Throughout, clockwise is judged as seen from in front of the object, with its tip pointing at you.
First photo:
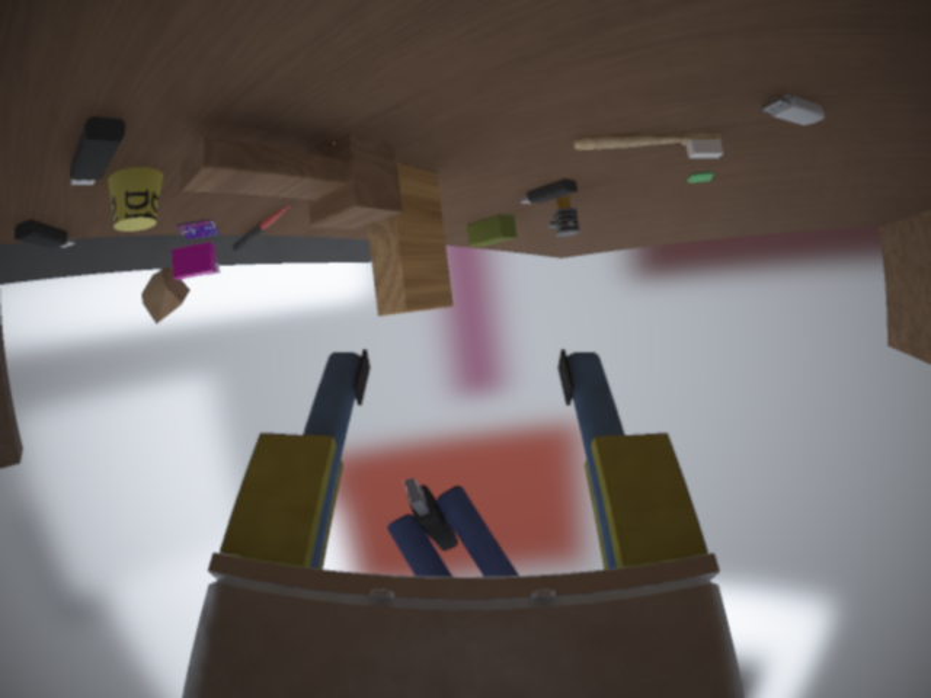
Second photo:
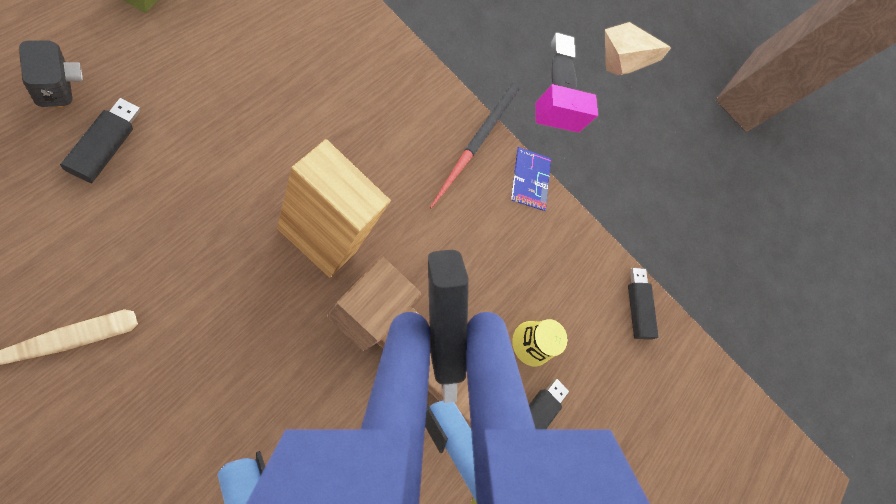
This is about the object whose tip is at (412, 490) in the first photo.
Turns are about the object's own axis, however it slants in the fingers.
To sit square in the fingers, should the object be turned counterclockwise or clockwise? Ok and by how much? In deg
Counterclockwise, 9 degrees
